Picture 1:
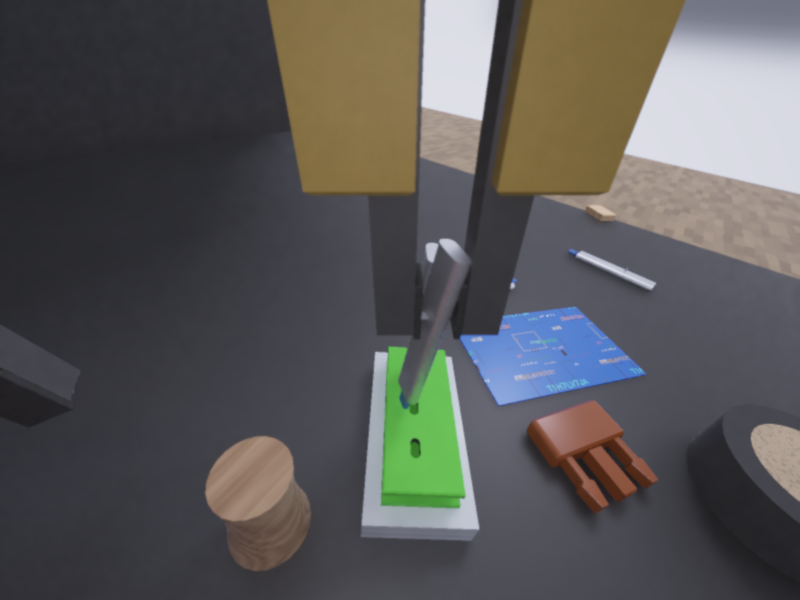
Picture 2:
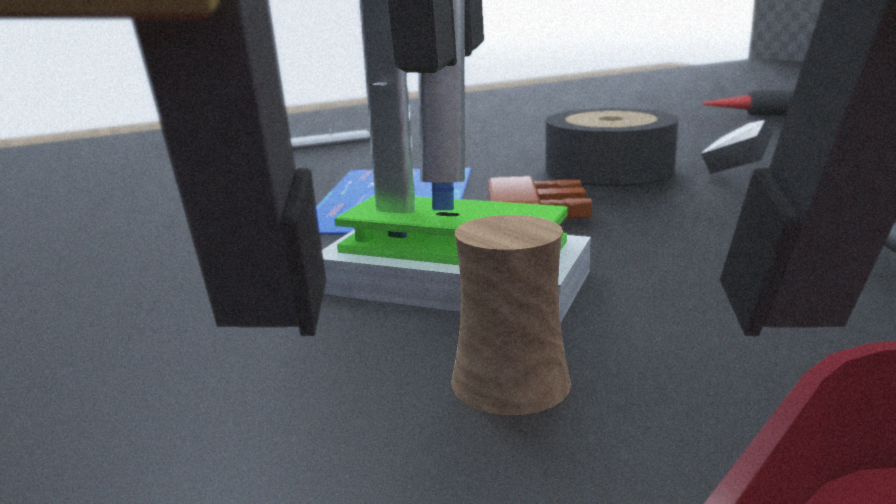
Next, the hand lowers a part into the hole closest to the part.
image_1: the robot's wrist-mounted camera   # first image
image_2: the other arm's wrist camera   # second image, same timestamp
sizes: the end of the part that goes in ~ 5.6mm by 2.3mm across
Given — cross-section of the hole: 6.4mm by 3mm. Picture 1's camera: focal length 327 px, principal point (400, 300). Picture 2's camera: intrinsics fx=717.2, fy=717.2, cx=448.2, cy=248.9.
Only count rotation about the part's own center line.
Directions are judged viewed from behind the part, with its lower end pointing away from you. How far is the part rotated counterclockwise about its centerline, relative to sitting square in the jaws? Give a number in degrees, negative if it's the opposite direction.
20
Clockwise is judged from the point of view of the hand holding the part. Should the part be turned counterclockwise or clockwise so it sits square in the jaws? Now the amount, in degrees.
clockwise, 20°
